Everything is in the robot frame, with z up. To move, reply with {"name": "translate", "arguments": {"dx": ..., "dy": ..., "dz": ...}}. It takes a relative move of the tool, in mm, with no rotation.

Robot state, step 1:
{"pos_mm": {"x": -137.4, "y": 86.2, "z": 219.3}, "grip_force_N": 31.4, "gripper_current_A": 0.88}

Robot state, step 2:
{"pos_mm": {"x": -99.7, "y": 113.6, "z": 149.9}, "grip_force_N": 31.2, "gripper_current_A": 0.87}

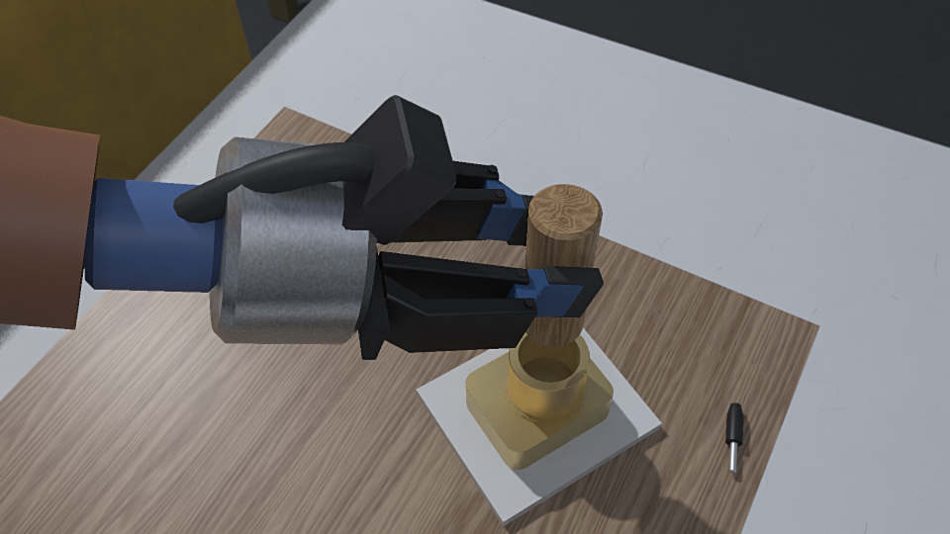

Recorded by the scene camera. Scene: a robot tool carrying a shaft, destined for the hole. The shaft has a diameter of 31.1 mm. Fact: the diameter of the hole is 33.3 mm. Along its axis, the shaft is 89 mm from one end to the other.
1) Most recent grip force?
31.2 N
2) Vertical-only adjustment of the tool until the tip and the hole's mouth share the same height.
{"name": "translate", "arguments": {"dx": 0.0, "dy": 0.0, "dz": -32.7}}
